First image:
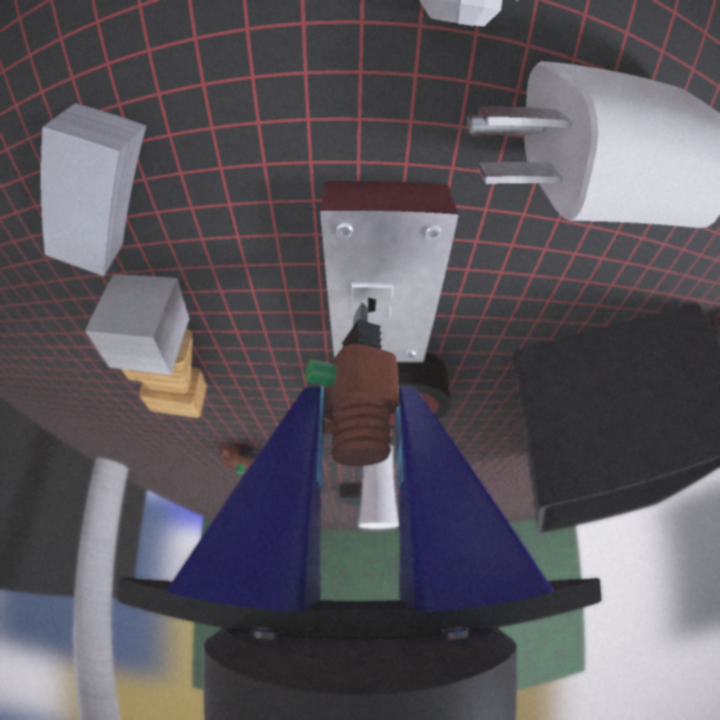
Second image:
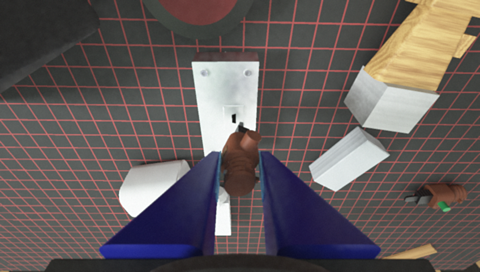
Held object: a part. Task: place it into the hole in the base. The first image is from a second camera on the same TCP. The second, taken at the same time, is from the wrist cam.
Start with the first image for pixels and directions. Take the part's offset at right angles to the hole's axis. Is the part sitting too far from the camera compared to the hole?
No
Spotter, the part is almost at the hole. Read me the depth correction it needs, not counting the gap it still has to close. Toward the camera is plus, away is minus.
-2.1 mm
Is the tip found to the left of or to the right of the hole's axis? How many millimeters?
left, 3.3 mm
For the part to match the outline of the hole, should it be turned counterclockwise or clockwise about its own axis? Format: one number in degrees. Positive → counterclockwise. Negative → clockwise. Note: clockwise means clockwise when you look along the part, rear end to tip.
24
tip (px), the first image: (360, 307)
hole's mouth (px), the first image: (371, 305)
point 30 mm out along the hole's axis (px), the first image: (372, 395)
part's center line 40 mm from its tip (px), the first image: (360, 440)
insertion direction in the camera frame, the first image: [0.01, -0.84, 0.54]
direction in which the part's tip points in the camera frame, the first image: [0.00, -0.84, 0.54]
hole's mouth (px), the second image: (233, 118)
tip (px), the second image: (239, 124)
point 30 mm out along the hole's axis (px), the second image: (233, 154)
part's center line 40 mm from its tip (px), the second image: (239, 178)
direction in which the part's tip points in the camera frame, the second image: [0.00, -0.62, 0.78]
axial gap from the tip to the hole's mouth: 2.8 mm
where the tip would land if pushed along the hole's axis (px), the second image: (239, 121)
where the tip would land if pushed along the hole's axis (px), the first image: (360, 300)
